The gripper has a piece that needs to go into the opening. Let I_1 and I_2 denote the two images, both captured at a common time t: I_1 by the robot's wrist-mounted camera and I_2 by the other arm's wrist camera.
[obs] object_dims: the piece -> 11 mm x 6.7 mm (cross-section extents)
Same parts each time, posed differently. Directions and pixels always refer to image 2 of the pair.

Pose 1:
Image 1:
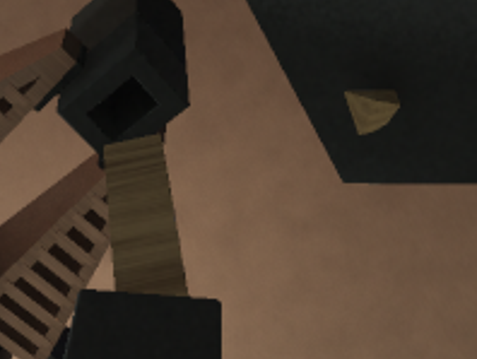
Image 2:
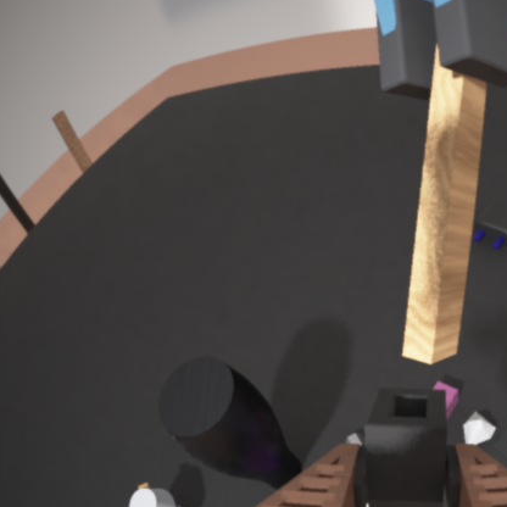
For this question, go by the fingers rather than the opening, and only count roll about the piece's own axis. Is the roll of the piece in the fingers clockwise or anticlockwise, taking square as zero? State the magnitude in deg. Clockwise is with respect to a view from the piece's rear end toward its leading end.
anticlockwise, 14°
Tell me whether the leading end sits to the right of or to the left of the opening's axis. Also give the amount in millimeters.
right, 4 mm
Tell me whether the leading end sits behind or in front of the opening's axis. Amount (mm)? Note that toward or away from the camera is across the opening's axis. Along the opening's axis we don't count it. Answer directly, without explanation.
in front, 1 mm
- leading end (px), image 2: (430, 354)
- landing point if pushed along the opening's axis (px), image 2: (429, 406)

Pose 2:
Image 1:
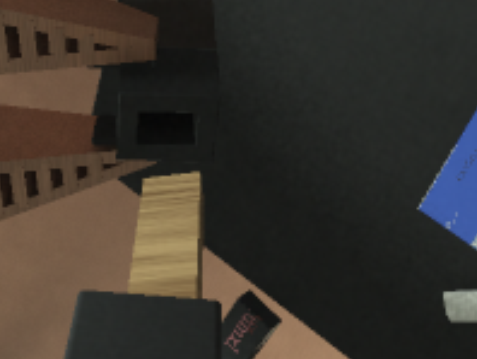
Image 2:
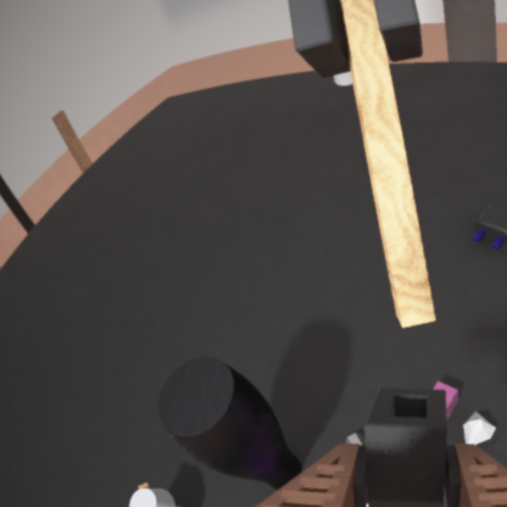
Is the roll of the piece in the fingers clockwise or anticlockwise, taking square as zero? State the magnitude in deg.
anticlockwise, 11°
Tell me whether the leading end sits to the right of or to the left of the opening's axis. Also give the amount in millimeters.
right, 1 mm
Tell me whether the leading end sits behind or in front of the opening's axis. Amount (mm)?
behind, 1 mm
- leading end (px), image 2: (414, 317)
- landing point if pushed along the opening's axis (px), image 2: (414, 403)

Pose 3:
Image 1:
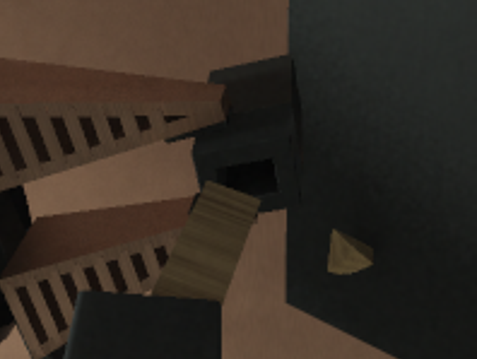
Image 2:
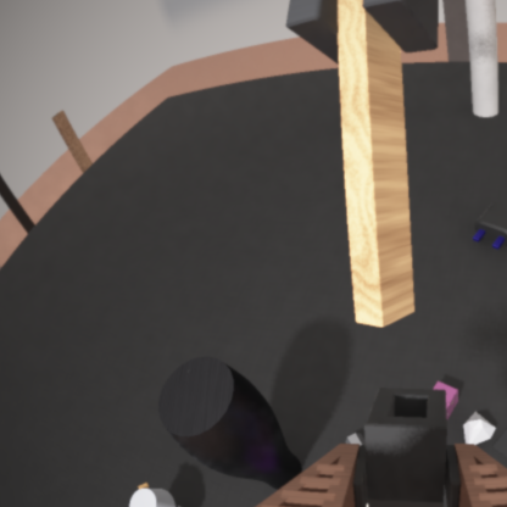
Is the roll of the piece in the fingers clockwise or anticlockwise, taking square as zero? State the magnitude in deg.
clockwise, 13°
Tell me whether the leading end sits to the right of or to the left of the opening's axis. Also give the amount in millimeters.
left, 5 mm
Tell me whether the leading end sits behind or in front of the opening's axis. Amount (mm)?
in front, 1 mm
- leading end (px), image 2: (386, 316)
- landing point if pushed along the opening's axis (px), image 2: (386, 407)

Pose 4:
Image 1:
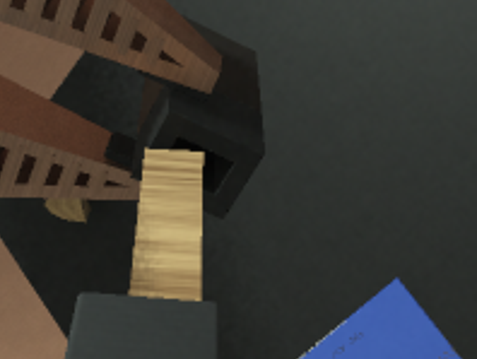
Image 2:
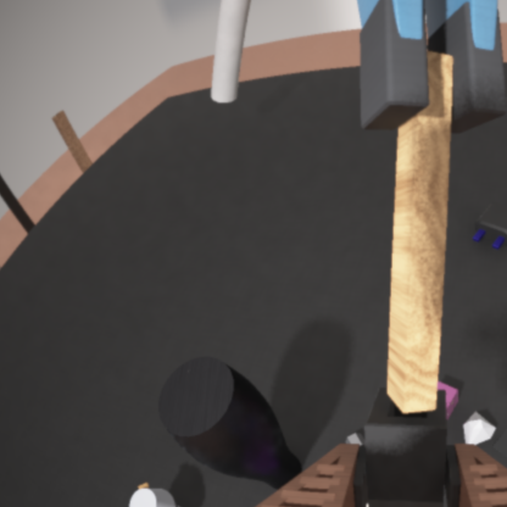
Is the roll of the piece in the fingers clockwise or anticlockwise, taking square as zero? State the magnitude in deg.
0°
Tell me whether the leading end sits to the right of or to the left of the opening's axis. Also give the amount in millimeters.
0 mm
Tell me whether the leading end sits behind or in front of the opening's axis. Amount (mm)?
in front, 5 mm
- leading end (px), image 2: (410, 400)
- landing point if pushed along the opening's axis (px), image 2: (410, 414)

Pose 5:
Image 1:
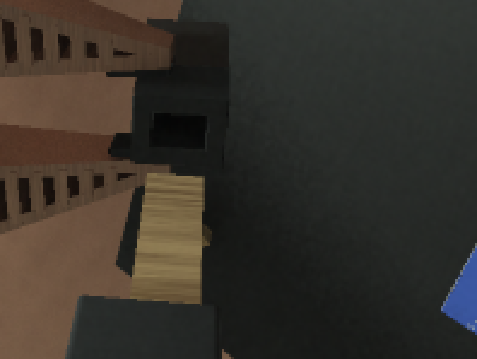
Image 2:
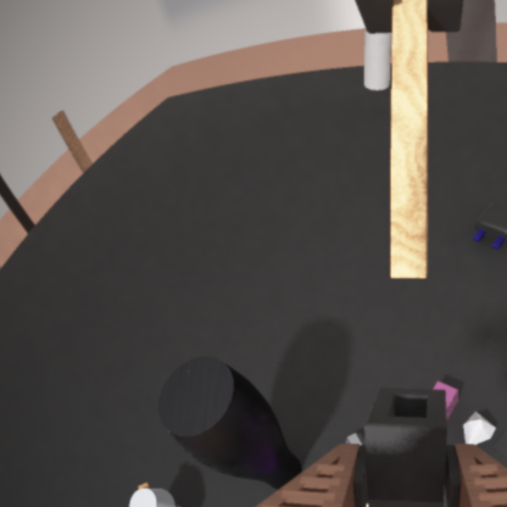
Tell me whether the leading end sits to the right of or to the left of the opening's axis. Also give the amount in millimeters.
0 mm
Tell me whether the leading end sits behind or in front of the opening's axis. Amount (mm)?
0 mm
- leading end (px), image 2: (410, 274)
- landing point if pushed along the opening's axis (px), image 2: (409, 405)

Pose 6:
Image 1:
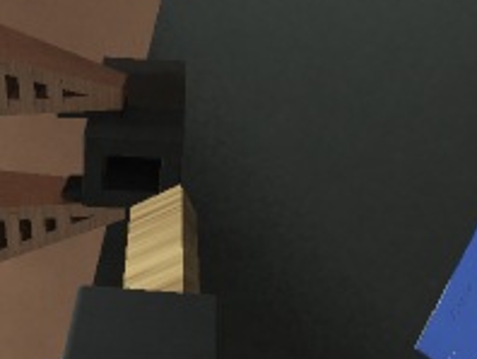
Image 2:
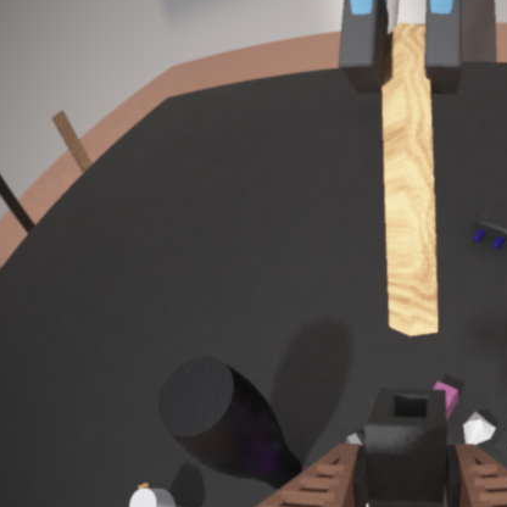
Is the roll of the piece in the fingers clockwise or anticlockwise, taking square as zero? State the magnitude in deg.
anticlockwise, 30°
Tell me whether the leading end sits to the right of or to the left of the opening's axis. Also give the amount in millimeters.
right, 1 mm
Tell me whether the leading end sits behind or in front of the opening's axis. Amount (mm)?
behind, 7 mm
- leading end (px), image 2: (412, 329)
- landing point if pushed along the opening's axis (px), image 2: (412, 393)
